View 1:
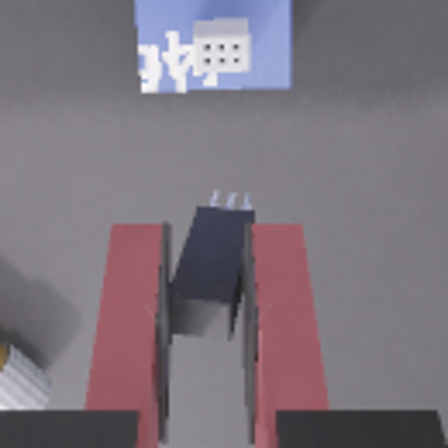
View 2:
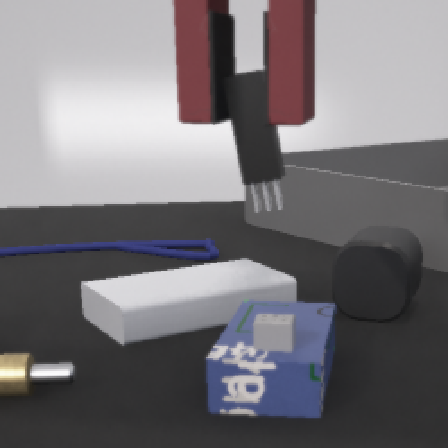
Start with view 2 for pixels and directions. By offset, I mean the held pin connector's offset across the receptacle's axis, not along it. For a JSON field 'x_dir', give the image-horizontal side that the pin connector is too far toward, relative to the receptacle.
left

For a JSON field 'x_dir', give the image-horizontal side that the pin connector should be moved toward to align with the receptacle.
right

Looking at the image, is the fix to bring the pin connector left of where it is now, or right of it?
The fix is to bring it right.

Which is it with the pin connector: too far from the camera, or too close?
Too close to the camera, 12 mm.

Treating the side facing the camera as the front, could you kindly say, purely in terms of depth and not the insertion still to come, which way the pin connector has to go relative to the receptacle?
Toward the back

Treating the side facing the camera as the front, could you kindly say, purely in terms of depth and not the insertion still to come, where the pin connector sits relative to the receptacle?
In front of it

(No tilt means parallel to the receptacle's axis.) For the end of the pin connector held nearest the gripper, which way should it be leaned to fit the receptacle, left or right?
right

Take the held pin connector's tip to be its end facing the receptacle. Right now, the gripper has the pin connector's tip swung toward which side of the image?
Right
